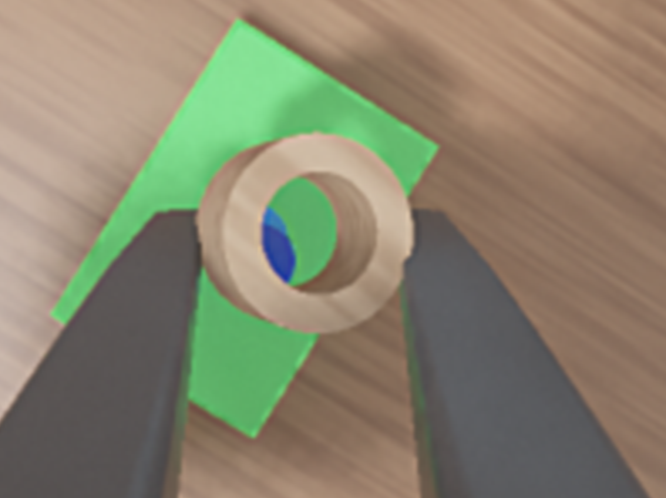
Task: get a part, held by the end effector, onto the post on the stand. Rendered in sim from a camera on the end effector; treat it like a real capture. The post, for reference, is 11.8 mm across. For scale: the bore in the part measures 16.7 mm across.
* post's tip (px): [257, 261]
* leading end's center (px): [283, 230]
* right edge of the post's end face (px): [295, 260]
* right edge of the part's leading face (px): [368, 229]
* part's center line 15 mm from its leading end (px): [315, 232]
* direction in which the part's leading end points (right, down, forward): [-0.30, 0.07, 0.95]
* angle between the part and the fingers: 38 deg
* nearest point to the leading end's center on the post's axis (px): [259, 269]
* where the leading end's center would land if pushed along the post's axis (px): [281, 223]
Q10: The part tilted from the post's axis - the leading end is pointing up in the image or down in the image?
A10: down
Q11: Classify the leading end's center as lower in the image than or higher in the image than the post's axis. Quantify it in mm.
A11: higher, 5.8 mm
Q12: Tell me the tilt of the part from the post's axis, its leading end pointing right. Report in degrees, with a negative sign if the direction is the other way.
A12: -14
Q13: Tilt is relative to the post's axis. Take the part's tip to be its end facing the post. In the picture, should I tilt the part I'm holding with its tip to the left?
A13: No
